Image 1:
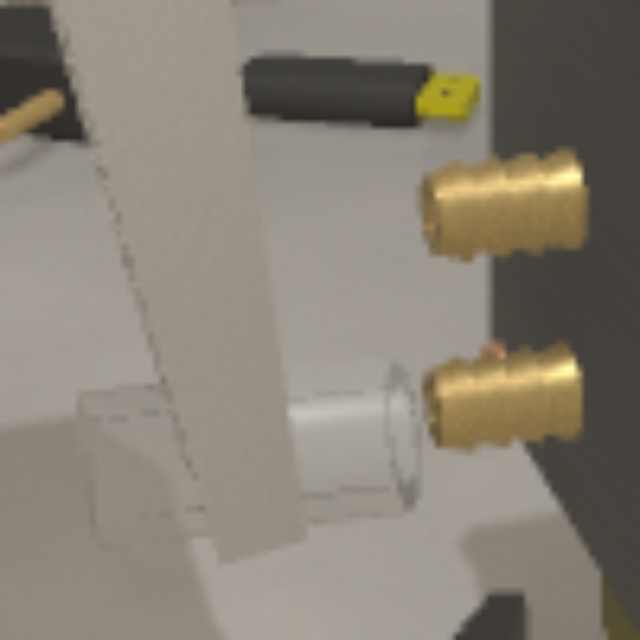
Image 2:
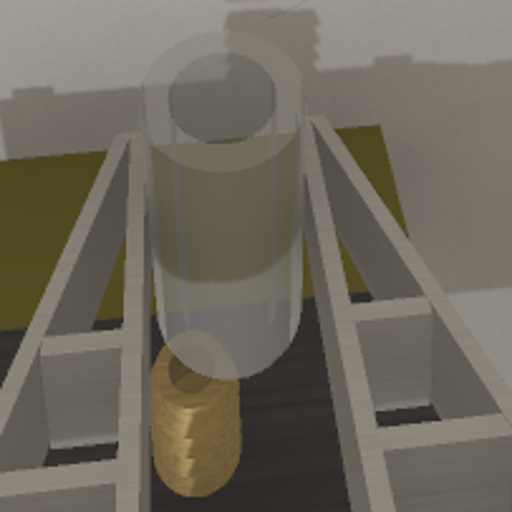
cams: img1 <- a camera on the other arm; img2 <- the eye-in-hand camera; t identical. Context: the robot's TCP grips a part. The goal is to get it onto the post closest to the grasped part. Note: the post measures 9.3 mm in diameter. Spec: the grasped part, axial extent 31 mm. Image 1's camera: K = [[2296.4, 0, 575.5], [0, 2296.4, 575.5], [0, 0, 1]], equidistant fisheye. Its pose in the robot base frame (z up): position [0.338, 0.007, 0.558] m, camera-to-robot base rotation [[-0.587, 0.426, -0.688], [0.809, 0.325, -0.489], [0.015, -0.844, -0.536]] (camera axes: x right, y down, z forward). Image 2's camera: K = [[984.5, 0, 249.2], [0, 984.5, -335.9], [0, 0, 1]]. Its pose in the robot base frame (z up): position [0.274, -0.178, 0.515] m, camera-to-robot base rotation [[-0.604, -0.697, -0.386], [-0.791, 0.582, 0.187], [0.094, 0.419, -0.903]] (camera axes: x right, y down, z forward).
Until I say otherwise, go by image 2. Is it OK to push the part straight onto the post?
No. Move the part 4 mm to the left and 5 mm nearer to the camera. Then slide it straight on.
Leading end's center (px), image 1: x=402, y=436
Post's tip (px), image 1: x=433, y=409
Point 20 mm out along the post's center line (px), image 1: x=224, y=438
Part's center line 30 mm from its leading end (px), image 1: x=94, y=471
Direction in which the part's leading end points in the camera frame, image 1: [0.95, -0.12, 0.28]
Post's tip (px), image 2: x=191, y=368
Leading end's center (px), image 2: x=229, y=301
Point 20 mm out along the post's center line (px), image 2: x=182, y=235
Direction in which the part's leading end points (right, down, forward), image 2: [0.01, 0.89, 0.45]
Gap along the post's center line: 2 mm
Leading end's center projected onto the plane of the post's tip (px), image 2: x=229, y=314
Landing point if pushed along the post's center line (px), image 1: x=422, y=433

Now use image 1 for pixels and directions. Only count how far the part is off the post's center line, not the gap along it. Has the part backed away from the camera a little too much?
Yes

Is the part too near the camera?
No

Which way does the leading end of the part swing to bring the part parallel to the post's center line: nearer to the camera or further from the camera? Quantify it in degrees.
Nearer, 0.7 degrees
